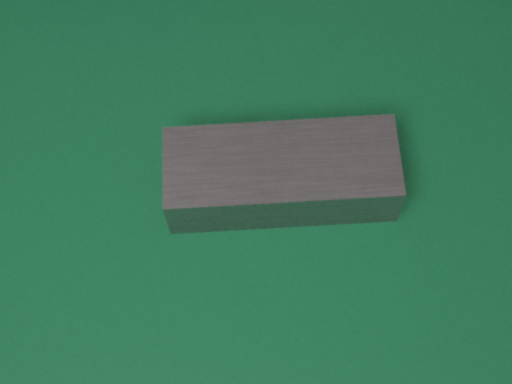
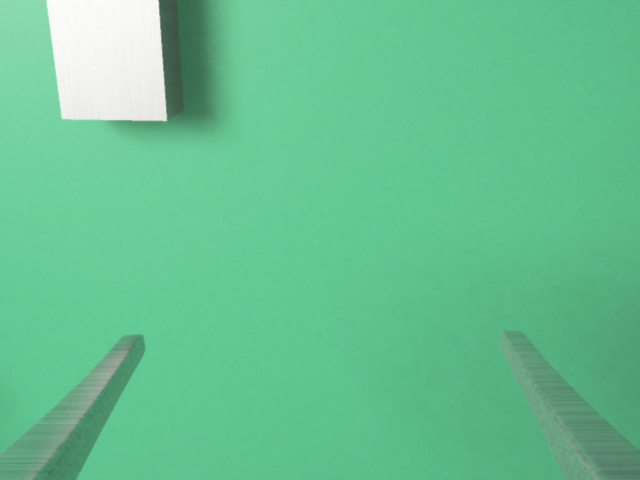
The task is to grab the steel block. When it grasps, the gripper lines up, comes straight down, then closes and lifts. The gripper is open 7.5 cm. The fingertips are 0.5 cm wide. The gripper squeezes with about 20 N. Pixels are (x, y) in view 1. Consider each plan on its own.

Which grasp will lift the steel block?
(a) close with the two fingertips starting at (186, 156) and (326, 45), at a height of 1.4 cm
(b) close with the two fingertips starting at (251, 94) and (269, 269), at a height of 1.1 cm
(b)

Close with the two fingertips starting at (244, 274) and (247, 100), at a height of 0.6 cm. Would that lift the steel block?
Yes

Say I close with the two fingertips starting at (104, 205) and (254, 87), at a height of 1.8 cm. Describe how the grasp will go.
It slips out as the fingers close.

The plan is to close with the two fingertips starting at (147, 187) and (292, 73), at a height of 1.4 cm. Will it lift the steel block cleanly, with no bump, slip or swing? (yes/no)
no

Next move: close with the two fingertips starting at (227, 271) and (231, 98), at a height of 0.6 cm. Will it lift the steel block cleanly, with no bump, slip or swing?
Yes

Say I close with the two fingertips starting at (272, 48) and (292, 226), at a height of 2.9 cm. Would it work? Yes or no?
No

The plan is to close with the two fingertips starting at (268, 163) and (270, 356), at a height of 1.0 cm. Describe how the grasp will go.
A finger hits the steel block on the way in.

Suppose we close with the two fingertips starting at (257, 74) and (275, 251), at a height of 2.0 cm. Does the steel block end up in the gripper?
Yes.

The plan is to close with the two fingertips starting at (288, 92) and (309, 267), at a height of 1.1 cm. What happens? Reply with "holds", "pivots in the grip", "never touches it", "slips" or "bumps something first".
holds

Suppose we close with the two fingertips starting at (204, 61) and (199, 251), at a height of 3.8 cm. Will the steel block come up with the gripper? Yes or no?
No
